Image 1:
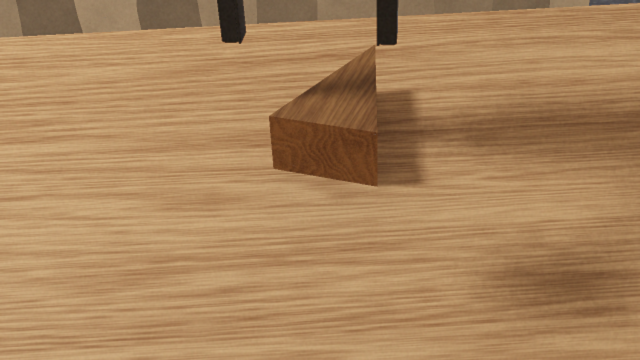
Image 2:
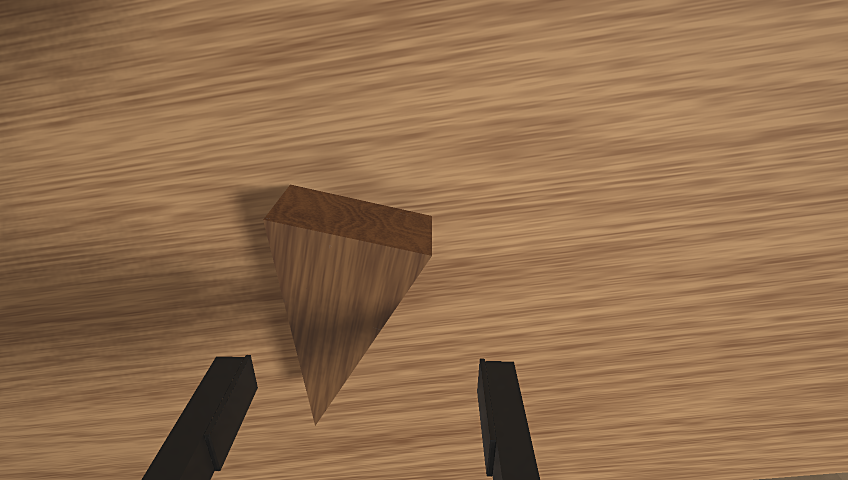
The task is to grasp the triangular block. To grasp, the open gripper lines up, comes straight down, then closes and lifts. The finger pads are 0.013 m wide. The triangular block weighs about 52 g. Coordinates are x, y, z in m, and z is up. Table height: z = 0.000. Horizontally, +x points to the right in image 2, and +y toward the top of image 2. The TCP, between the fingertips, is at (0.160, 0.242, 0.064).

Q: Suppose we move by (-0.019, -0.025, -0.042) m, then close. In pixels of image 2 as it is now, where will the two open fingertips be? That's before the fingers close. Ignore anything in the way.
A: (254, 343) and (419, 346)

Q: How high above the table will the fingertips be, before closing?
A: 0.022 m

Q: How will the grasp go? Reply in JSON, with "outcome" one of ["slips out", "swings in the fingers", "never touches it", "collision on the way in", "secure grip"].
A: {"outcome": "secure grip"}

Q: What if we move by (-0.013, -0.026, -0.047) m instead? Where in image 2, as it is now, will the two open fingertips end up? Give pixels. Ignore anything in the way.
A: (272, 337) and (434, 339)

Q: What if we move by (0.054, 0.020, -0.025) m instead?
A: (433, 274) and (640, 277)

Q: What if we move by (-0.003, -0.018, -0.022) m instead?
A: (275, 364) and (461, 367)

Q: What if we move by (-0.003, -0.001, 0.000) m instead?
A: (246, 373) and (468, 377)

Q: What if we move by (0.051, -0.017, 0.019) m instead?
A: (419, 464) and (660, 469)

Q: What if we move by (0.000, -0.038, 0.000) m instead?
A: (273, 453) and (472, 457)
